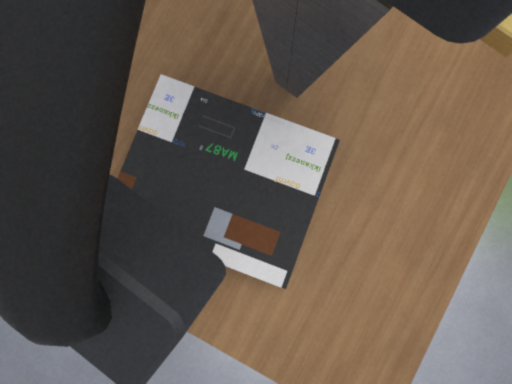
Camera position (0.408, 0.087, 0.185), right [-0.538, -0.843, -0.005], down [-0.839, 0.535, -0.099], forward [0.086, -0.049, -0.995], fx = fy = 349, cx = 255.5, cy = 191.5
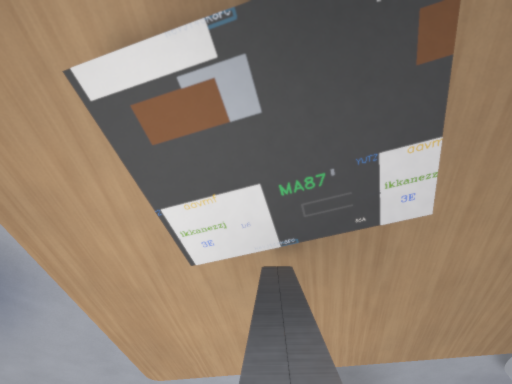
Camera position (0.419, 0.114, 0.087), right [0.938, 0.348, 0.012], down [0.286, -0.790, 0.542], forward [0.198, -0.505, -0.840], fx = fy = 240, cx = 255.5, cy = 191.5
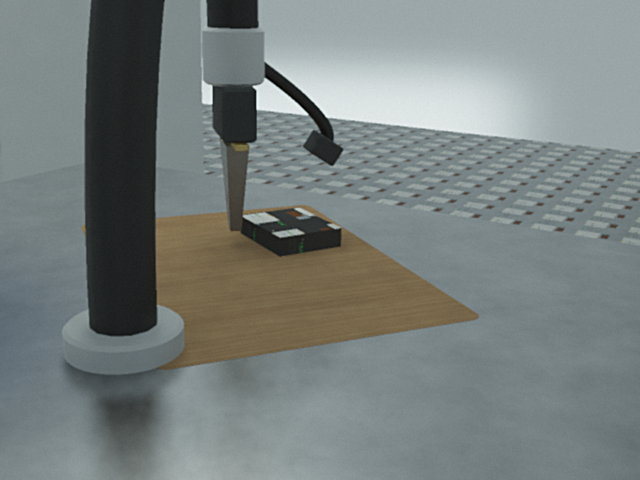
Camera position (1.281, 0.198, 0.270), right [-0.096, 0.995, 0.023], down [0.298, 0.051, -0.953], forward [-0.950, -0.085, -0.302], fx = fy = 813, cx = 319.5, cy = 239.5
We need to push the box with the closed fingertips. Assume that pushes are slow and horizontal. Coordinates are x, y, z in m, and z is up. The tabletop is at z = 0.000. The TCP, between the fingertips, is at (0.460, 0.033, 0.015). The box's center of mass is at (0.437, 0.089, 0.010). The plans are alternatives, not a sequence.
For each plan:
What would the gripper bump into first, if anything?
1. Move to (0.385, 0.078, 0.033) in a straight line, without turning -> The box
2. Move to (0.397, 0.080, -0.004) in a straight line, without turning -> The box
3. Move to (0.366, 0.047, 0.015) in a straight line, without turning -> The box
